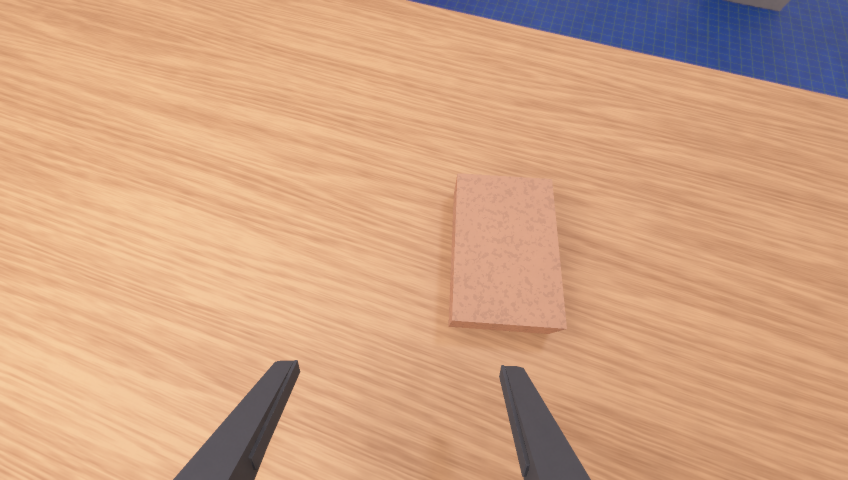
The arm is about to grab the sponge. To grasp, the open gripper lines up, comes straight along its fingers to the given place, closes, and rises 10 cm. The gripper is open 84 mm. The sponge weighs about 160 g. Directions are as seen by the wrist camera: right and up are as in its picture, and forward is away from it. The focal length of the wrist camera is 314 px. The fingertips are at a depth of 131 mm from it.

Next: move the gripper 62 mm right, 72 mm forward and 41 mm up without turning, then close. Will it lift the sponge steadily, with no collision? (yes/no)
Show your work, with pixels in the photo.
Open fingertips: (439, 258) and (568, 261)
Their height above the table: 26 mm
Way in: clear.
The fingers overlap it by 8 mm from their tips.
Width at the pads: 67 mm
Once gripped, the pads press on it about 5° from head-on.
Weight: about 160 g
Center of mass: (501, 251)
The pads can hold that.
Answer: yes
